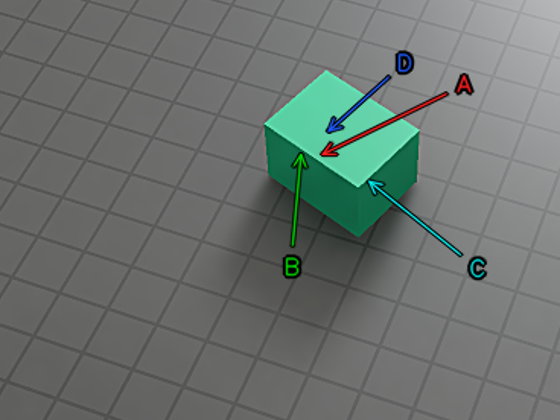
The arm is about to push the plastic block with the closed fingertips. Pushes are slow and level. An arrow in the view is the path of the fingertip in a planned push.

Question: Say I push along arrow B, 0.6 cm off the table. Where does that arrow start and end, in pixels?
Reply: From (292, 245) to (301, 154)

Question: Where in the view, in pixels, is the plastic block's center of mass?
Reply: (342, 153)

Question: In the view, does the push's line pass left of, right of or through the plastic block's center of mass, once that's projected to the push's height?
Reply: Left of it

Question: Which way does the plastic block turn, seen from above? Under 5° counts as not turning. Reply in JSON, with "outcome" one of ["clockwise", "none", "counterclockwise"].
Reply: {"outcome": "clockwise"}
